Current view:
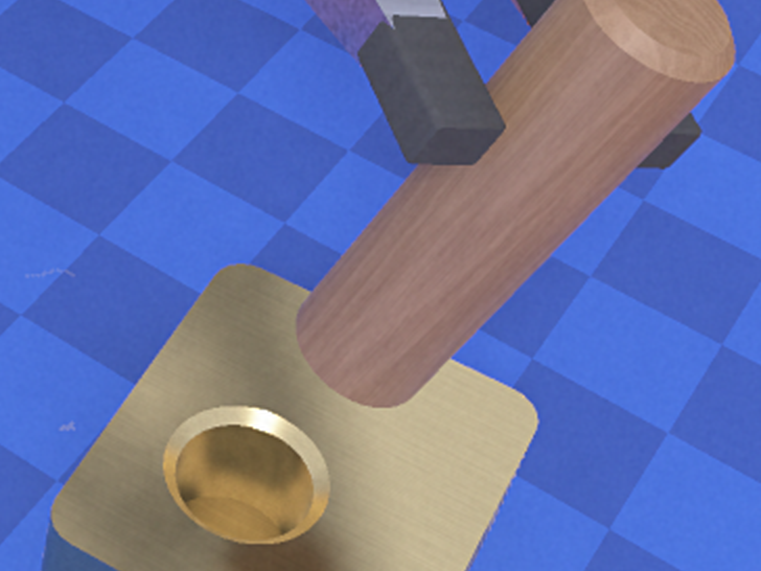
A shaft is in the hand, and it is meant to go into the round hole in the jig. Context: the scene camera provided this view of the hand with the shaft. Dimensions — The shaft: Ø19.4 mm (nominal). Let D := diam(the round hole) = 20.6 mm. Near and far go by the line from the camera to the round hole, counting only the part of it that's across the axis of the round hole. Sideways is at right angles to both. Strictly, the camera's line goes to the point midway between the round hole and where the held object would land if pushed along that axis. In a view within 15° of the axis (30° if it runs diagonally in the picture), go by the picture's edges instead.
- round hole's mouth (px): [246, 473]
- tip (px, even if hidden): [352, 354]
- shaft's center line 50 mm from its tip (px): [553, 131]
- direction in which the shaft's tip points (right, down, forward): [-0.31, 0.62, 0.72]
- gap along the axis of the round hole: 26.5 mm
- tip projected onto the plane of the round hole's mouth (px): [315, 467]
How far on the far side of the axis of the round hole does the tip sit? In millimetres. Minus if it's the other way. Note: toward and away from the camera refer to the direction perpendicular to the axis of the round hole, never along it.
5.2
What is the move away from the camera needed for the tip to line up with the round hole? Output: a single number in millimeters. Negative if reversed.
-5.2
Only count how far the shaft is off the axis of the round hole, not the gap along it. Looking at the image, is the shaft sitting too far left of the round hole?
No
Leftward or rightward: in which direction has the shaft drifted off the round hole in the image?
Rightward
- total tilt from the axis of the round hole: 16.3 degrees
